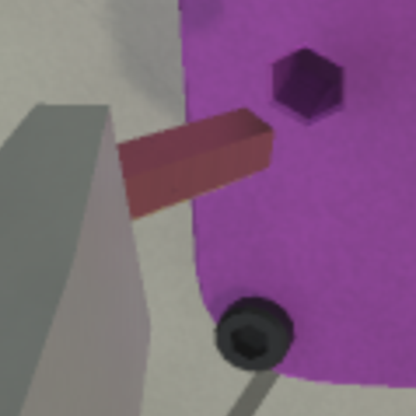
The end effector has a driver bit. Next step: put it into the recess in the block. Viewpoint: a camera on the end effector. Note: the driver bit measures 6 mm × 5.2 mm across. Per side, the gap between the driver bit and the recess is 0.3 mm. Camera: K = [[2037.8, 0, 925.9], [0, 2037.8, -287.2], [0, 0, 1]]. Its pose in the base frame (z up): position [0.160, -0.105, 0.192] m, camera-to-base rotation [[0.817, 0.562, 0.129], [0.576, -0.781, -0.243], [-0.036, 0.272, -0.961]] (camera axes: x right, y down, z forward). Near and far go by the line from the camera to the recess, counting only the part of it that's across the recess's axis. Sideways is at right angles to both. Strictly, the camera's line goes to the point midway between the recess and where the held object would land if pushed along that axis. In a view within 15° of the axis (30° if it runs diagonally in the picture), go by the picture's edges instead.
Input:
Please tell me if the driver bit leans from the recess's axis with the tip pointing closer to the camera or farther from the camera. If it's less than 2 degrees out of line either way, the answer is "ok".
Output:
farther
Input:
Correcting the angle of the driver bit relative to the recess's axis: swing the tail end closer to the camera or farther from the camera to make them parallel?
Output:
farther
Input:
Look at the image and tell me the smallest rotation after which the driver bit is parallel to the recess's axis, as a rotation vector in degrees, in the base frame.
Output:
[18, 12, 0]
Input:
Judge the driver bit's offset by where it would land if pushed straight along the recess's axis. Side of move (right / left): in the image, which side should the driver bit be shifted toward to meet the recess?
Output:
Right
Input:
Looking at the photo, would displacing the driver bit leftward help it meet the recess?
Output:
No
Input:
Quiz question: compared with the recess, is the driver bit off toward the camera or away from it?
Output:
Away from it
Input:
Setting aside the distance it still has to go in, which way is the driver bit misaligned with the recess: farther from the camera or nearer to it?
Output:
Farther
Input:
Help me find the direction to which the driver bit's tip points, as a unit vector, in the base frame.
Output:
[0.20, -0.30, -0.93]
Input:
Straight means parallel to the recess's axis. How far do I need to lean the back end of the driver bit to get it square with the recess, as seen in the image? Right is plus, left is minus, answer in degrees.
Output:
12.1°
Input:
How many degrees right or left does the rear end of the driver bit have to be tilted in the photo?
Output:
12.1° right.
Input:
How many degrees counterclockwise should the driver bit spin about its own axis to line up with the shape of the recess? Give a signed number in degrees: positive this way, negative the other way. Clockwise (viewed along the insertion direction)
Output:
+3.2
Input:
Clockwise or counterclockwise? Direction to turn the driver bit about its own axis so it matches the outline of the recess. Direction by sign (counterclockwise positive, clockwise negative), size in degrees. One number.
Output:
+3.2
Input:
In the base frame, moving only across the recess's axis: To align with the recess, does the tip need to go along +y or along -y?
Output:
+y
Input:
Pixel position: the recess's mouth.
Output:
[305, 85]
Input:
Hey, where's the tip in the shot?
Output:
[241, 144]
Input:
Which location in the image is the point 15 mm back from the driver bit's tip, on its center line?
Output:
[167, 168]
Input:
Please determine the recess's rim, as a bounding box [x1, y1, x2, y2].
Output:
[270, 50, 339, 119]
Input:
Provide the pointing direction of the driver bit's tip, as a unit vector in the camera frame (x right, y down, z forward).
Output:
[0.02, 0.09, 1.00]
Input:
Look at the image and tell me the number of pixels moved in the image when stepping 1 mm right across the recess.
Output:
12.0
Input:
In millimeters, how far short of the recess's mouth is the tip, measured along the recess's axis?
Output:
10 mm
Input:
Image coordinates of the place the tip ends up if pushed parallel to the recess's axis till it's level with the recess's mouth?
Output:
[286, 85]
